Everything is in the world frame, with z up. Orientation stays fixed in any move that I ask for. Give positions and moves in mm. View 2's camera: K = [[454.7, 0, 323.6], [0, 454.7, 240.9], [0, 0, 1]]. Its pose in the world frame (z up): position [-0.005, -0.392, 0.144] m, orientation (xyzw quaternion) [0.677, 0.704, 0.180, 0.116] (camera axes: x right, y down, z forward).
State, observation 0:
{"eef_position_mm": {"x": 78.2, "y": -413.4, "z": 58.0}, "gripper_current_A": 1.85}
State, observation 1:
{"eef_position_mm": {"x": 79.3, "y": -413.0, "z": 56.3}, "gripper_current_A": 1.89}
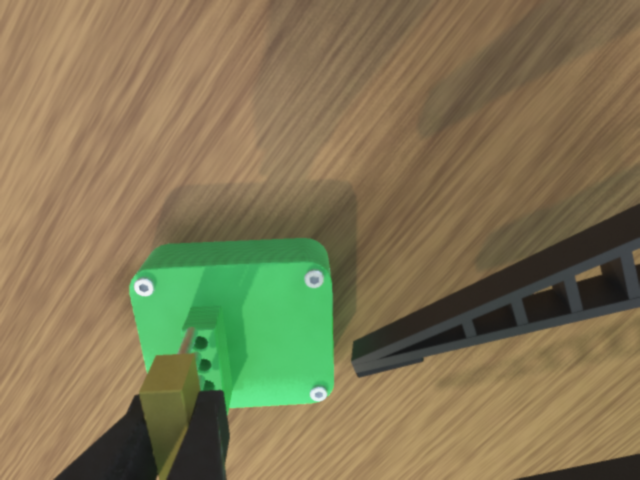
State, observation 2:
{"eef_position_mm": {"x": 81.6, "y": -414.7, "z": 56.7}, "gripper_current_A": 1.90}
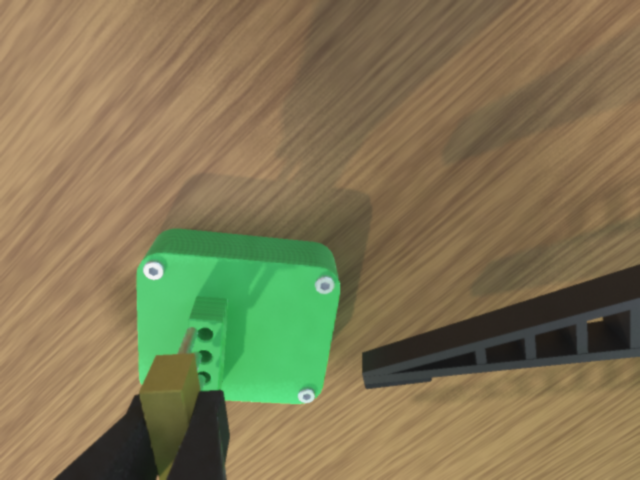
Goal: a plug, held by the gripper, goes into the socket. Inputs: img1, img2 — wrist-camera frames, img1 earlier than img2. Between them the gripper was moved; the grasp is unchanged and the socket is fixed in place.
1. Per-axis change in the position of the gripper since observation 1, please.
{"x": 2.3, "y": -1.7, "z": 0.4}
